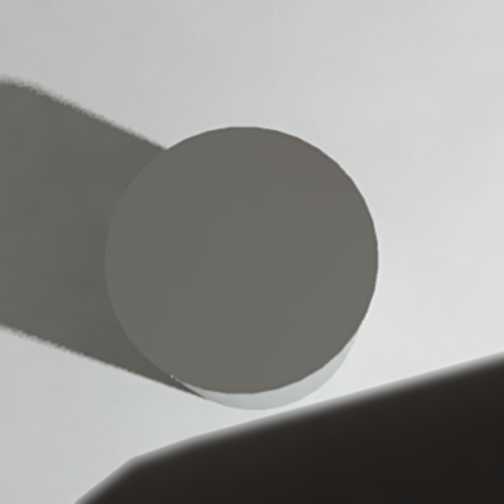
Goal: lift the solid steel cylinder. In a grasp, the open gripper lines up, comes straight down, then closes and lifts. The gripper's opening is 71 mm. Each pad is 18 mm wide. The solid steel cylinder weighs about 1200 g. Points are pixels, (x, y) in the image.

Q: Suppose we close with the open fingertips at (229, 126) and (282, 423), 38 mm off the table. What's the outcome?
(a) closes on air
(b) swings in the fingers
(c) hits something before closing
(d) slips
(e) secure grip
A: e
